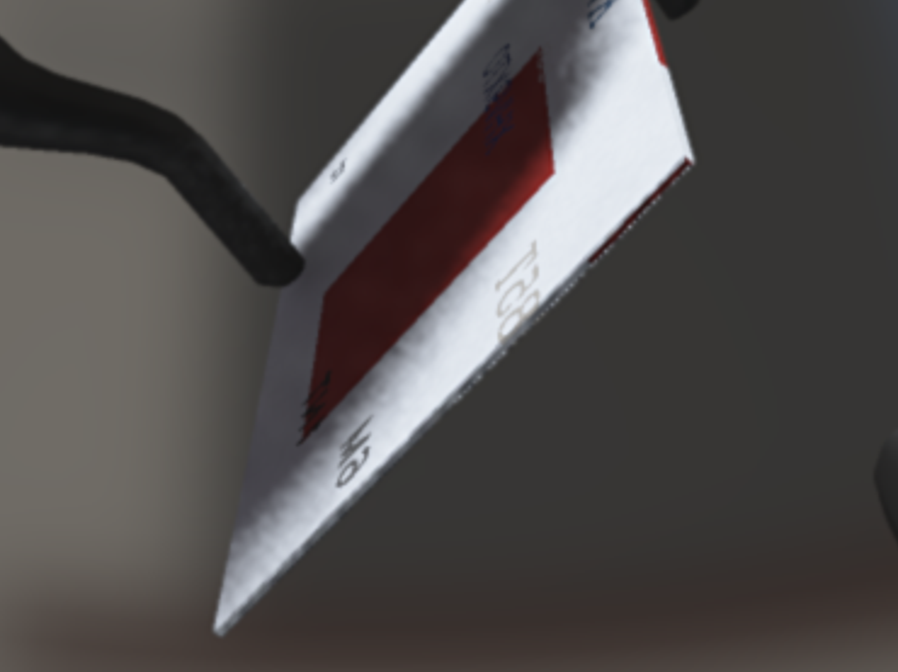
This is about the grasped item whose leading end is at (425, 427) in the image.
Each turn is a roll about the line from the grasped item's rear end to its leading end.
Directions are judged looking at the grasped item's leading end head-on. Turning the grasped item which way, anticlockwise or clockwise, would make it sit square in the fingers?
Clockwise
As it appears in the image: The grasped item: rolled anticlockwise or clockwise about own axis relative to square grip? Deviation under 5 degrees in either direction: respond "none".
Anticlockwise
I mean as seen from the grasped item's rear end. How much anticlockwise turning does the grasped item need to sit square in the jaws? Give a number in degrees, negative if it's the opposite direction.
15
